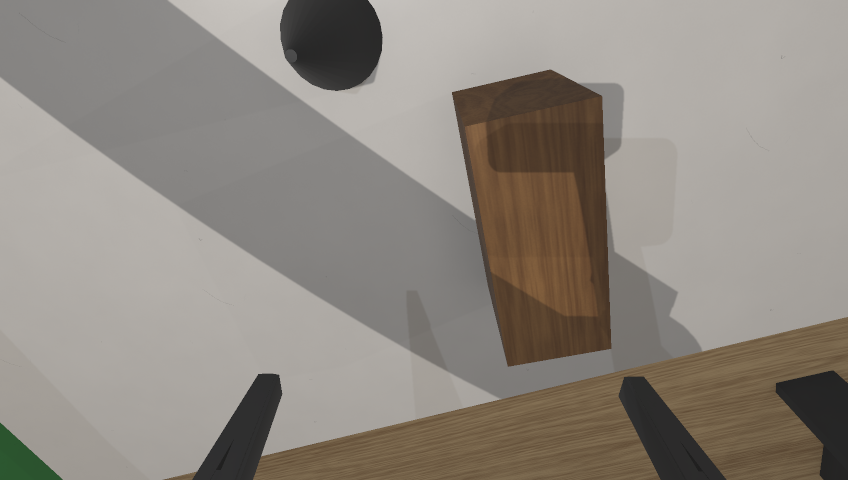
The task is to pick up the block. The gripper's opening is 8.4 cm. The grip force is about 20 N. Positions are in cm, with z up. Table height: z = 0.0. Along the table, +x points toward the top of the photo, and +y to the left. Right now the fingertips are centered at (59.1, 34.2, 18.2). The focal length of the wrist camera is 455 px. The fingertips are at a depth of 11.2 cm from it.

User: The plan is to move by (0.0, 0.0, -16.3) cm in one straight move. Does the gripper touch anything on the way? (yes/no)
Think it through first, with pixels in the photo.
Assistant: Path of the gripper's tip: (452, 385) to (432, 168)
Height above the table: 18.2 cm to 1.9 cm
After 10.5 cm, a finger hits the block at (529, 219).
Answer: yes

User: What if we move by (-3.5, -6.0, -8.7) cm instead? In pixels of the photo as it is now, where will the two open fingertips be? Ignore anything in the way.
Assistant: (476, 294) and (660, 296)

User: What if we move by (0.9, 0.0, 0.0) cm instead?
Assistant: (275, 356) and (628, 359)

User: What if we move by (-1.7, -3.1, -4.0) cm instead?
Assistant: (409, 332) and (653, 334)

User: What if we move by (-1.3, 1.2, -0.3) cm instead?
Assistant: (244, 410) and (560, 412)

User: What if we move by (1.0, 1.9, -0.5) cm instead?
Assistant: (203, 338) and (545, 342)

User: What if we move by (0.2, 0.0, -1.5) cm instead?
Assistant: (294, 338) and (600, 341)

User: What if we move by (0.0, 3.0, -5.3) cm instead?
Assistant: (236, 270) and (477, 273)

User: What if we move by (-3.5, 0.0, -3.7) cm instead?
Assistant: (323, 378) and (560, 380)
